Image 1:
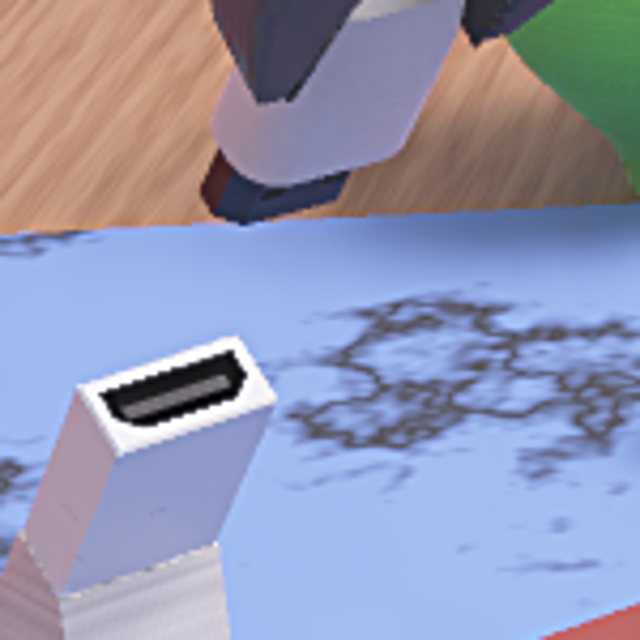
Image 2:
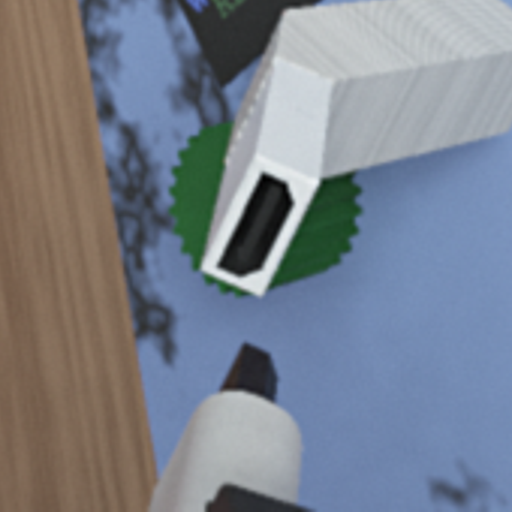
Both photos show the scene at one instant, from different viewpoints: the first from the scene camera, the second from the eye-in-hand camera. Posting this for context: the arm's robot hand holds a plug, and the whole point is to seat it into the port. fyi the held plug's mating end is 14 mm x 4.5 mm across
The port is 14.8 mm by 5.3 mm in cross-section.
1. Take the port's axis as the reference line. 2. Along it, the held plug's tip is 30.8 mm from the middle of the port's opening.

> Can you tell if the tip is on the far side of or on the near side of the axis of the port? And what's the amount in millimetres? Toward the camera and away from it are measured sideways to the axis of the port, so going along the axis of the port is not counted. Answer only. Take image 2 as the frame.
0.9 mm to the near side
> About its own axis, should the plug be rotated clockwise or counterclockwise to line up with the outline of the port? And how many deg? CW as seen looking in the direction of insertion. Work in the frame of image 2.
0.9° counterclockwise
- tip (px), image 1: [276, 195]
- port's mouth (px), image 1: [178, 392]
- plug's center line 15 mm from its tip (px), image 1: [327, 87]
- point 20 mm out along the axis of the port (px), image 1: [230, 264]
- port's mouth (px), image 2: [258, 228]
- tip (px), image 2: [236, 405]
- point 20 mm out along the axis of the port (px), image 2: [237, 338]
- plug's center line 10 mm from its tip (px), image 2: [224, 478]
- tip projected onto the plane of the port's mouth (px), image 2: [269, 223]
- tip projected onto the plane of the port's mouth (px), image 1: [194, 396]
